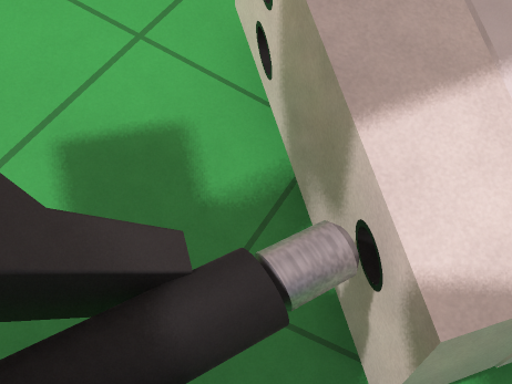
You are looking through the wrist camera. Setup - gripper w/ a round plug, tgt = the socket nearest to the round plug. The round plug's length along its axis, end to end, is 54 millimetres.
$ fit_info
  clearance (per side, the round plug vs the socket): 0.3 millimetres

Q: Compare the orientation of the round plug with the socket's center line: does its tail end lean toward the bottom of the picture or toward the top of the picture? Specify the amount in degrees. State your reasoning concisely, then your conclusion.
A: Tip at [346, 244]
30 mm back along its center line: [147, 347]
If it were straight, that would be at [124, 295]
The difference has a component of 55.7 px toward the bottom of the picture
At about 7.66 px/mm, that's 55.7 / 7.66 = 7.3 mm
Its tail end leans asin(7.3 / 30) = 14° that way, so its tip points toward the top of the picture
Answer: down, 14°
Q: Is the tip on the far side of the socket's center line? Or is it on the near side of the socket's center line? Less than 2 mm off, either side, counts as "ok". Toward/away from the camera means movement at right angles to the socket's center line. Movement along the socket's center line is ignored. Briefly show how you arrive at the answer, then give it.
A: Tip at [346, 244], socket at [368, 255]
Gap along the axis ≈ 4.5 mm
Pushed straight in, it lands at [373, 238]
Its miss has a component of 9.0 px to the near side
Scale that way ≈ 1.65 px/mm
Offset = 9.0 / 1.65 = 5.5 mm
Answer: near side
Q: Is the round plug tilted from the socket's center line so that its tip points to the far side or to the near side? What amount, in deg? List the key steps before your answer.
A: If it were straight, the round plug would be seen about 77° from end-on
It's seen about 69° from end-on
Its tail end leans 77 - 69 = 8° to the near side, so its tip points to the far side
Answer: far side, 8°
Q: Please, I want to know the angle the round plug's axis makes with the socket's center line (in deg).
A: 16°
